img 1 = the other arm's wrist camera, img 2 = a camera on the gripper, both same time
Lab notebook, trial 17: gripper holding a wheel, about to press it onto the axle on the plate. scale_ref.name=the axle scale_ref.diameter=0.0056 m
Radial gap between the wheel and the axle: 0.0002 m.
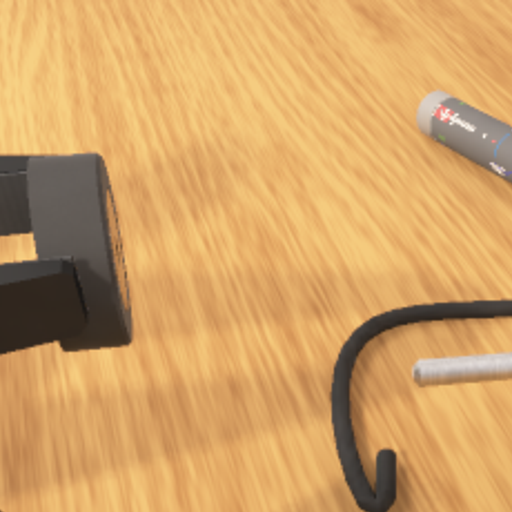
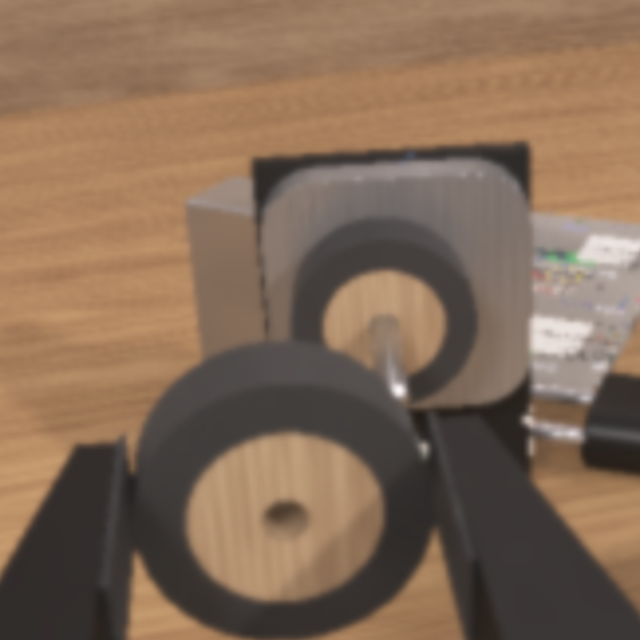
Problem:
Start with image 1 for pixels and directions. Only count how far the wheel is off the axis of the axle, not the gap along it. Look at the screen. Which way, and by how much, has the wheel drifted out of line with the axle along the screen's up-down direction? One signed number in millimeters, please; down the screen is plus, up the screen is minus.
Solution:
-29 mm
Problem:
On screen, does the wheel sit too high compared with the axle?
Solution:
Yes
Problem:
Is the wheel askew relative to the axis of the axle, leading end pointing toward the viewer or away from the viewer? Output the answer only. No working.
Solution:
Away
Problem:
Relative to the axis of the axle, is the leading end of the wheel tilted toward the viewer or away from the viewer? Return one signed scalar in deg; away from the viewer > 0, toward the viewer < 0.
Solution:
6
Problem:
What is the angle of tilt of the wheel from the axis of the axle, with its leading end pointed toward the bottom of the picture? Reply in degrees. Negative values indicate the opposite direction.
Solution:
-1
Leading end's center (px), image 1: (117, 251)
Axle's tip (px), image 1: (413, 373)
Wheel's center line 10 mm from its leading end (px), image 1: (66, 255)
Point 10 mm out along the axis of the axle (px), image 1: (365, 377)
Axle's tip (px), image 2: (393, 402)
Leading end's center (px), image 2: (276, 467)
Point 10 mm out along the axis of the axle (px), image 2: (396, 430)
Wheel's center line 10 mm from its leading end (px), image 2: (283, 506)
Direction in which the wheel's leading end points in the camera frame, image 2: [-0.15, -0.38, 0.91]
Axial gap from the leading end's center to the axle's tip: 58 mm
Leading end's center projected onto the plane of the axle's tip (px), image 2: (284, 289)
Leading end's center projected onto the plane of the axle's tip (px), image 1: (401, 229)
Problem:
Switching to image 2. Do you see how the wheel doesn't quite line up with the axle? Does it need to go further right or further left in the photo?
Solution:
It needs to go further right.
